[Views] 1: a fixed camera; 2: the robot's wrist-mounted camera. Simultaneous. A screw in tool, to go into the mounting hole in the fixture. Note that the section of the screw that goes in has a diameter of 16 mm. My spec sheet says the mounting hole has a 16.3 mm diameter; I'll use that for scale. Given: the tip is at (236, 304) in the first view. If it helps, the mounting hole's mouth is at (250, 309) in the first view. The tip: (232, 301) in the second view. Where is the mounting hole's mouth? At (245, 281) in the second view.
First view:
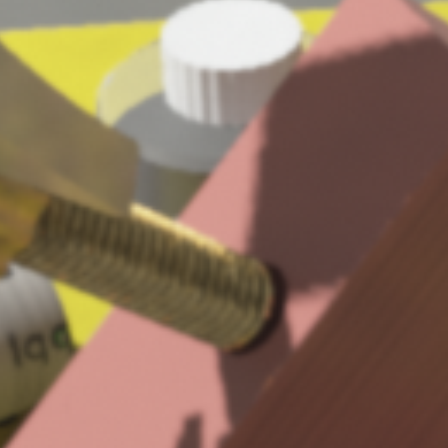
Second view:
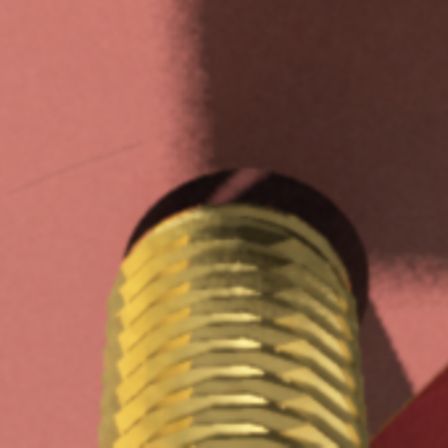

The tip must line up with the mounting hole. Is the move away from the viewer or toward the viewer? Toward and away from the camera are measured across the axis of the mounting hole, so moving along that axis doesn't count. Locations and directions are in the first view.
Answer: toward
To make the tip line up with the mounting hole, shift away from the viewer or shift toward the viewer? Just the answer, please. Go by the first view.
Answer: toward
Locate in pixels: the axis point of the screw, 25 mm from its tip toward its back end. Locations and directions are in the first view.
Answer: (132, 259)
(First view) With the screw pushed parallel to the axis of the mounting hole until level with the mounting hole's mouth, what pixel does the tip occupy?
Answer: (247, 309)
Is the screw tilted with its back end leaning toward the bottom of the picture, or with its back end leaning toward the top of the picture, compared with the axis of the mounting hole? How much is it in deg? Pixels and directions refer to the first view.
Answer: down, 3 deg
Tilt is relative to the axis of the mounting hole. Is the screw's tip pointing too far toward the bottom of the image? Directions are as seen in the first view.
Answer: No
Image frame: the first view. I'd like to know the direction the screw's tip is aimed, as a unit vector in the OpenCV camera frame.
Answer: [0.55, 0.33, 0.77]
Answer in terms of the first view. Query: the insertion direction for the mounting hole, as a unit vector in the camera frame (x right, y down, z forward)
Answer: [0.59, 0.40, 0.71]
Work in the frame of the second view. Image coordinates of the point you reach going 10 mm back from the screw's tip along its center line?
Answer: (233, 399)
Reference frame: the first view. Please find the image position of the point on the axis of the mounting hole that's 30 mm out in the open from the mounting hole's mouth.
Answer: (120, 240)
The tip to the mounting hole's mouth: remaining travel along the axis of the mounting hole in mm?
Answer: 2.5 mm
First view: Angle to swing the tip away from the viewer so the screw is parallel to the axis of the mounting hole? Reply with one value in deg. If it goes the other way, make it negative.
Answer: -5
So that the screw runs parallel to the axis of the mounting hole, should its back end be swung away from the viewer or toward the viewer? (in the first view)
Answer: away
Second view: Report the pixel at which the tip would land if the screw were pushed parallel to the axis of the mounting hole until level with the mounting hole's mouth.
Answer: (233, 282)
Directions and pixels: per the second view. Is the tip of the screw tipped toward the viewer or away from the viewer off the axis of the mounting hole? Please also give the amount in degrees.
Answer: toward, 5 deg
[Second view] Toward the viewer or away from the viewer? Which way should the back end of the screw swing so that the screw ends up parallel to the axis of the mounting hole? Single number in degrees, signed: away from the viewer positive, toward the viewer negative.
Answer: -5
